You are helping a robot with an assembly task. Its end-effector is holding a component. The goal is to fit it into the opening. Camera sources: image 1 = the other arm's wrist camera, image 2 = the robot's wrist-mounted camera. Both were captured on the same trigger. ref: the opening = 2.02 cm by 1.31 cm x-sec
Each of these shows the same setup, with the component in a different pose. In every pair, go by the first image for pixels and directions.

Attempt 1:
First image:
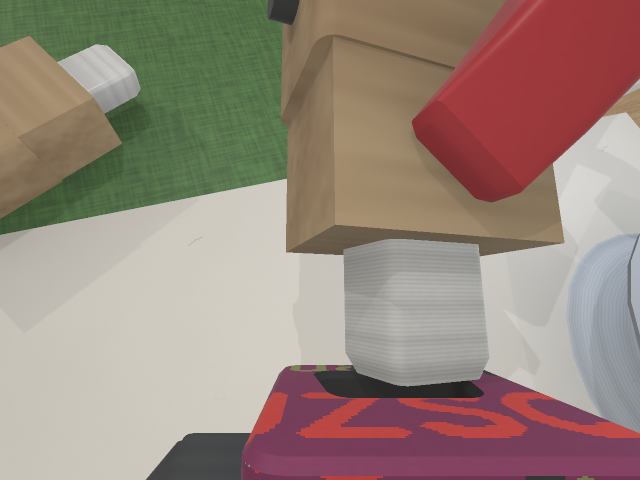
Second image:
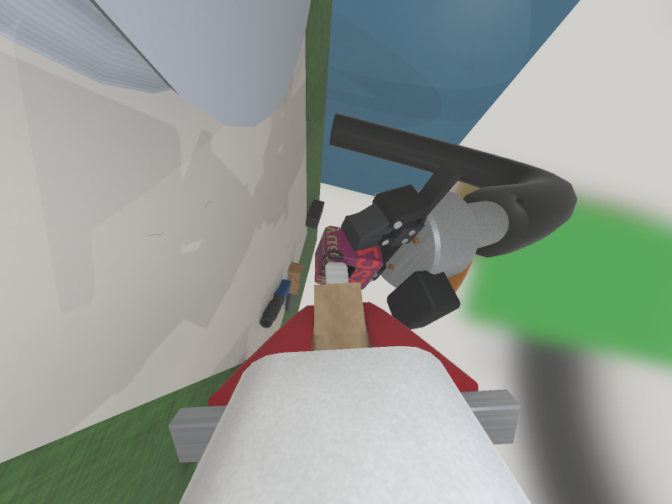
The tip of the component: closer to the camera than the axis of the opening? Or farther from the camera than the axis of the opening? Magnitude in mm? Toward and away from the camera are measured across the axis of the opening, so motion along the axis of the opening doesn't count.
farther, 5.0 mm
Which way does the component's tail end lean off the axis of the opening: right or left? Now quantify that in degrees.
0°

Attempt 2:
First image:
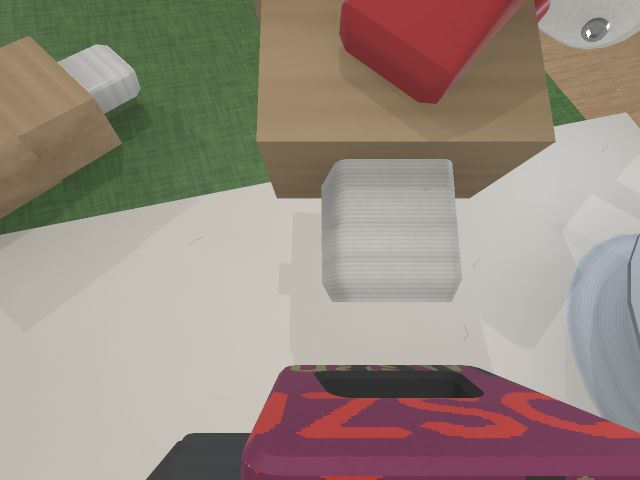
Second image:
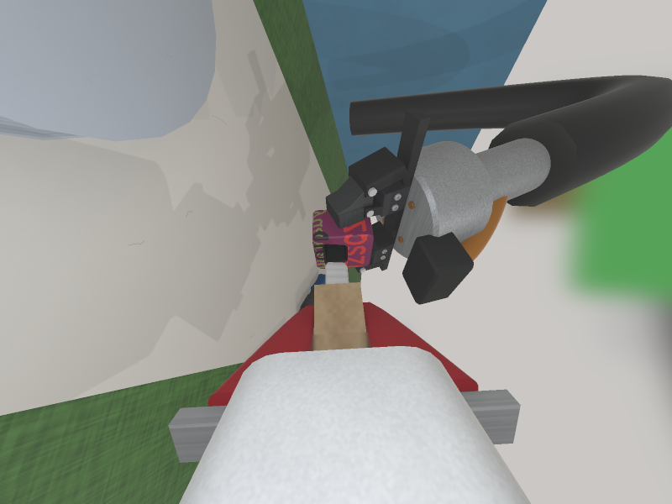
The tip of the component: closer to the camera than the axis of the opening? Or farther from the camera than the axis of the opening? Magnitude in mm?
0.0 mm
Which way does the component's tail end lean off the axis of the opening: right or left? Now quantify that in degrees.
0°

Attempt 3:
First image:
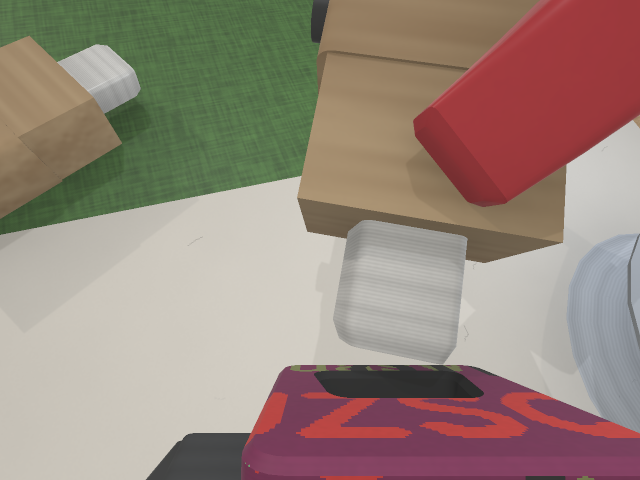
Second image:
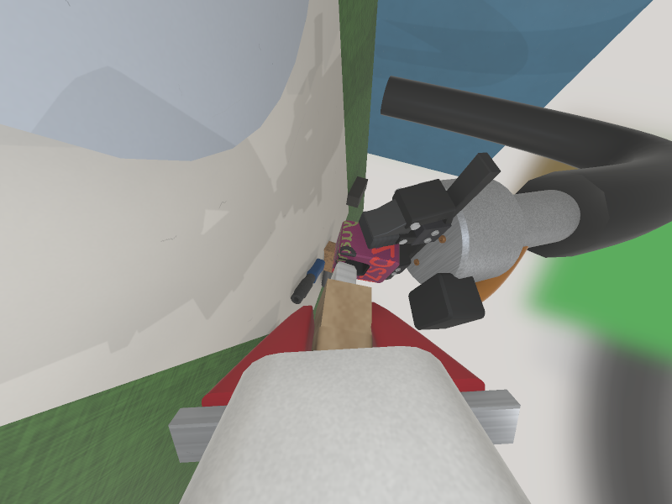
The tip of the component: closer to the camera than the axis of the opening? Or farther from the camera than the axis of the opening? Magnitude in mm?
farther, 7.0 mm
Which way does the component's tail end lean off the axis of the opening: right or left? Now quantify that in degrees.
right, 11°

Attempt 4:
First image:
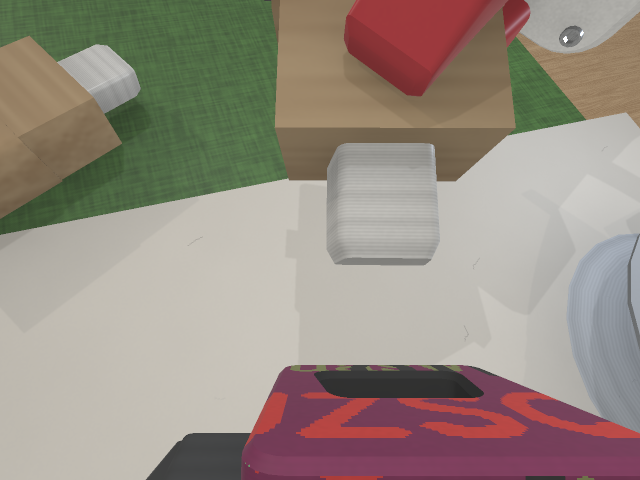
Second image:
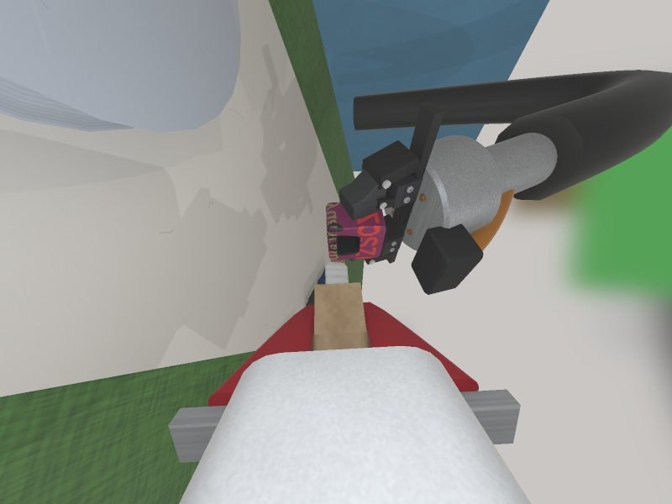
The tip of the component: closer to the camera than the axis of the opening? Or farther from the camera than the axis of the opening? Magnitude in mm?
farther, 8.6 mm
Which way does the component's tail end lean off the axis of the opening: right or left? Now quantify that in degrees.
right, 1°

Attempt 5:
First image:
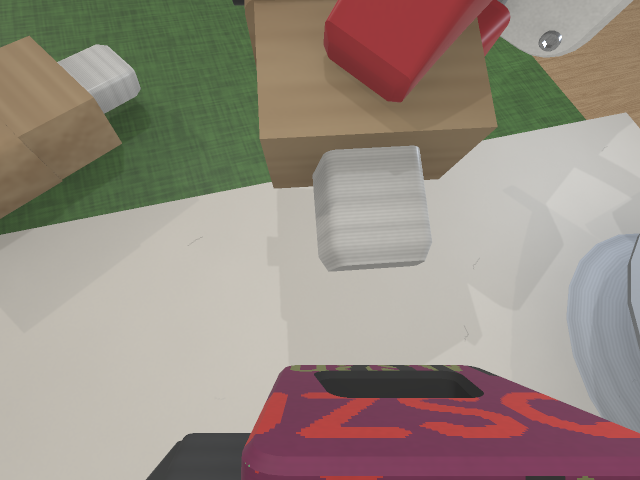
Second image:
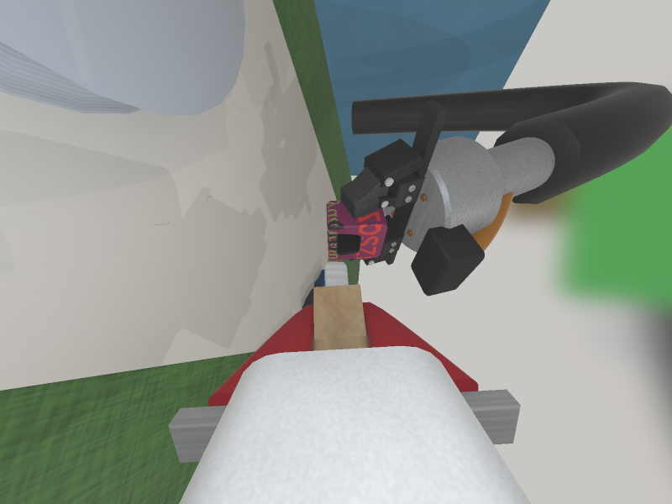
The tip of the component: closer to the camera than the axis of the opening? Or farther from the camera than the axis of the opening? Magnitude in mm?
farther, 8.6 mm
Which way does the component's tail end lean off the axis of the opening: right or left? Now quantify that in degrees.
left, 4°

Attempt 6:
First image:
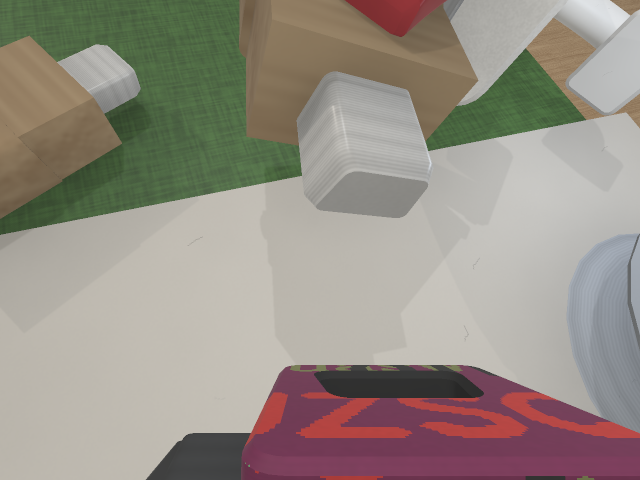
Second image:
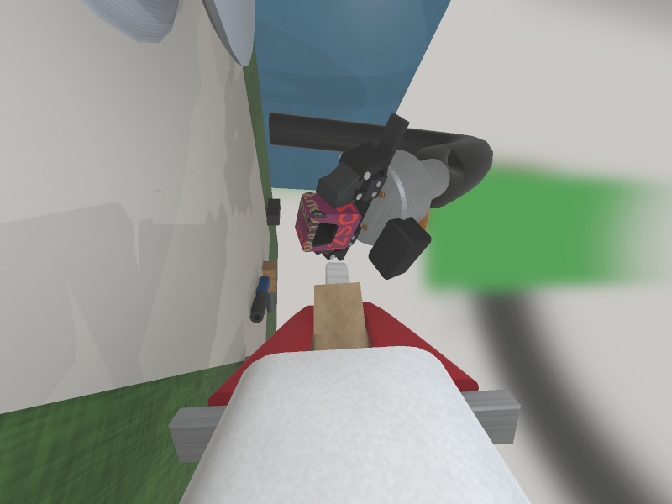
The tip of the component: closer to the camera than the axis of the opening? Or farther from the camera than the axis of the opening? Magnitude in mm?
farther, 0.6 mm
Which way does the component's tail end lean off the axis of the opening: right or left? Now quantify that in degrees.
left, 9°
